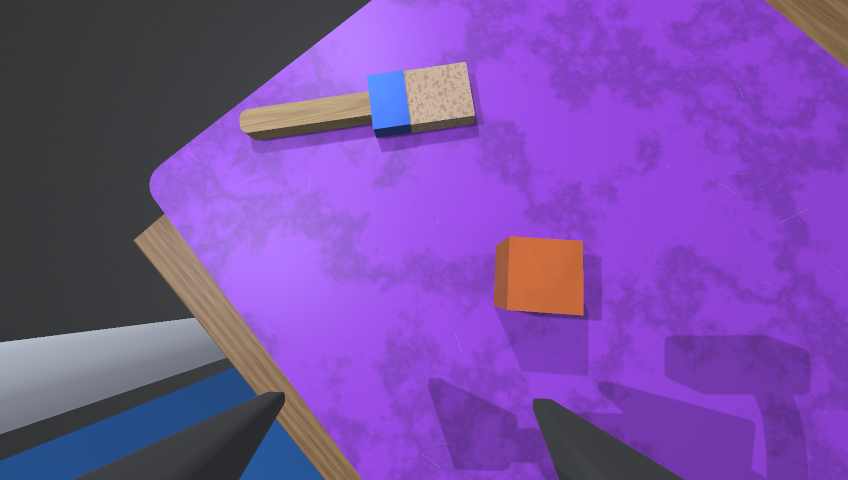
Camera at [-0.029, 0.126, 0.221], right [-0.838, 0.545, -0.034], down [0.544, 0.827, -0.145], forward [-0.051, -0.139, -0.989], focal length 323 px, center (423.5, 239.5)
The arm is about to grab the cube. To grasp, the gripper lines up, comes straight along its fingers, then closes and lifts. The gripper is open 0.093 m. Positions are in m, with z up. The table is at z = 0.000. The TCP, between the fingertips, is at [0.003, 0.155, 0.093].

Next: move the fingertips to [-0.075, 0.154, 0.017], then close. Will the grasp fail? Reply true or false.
false

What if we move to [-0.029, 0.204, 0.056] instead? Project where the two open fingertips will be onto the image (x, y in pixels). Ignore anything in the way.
[427, 423] and [625, 428]

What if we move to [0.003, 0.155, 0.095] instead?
[283, 398] and [534, 405]
